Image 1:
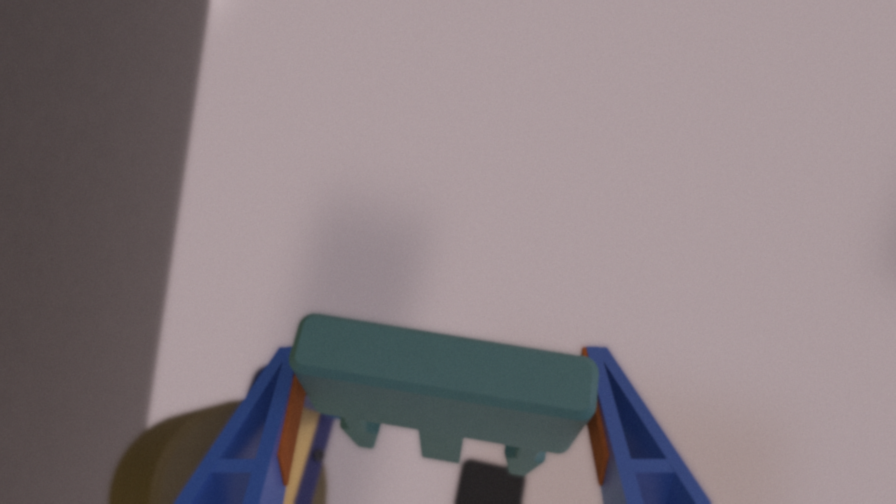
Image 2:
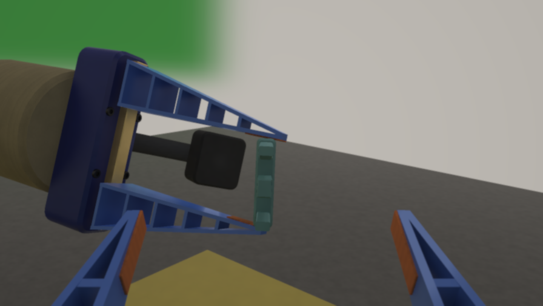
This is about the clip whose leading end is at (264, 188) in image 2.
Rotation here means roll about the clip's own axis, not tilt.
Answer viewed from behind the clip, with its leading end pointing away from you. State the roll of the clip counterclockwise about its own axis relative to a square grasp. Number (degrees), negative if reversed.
-10
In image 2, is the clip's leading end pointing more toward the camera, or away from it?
toward
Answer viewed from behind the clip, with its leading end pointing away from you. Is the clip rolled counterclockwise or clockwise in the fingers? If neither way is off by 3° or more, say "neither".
clockwise
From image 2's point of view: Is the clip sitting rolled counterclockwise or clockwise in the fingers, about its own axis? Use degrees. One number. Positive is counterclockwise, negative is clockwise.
10
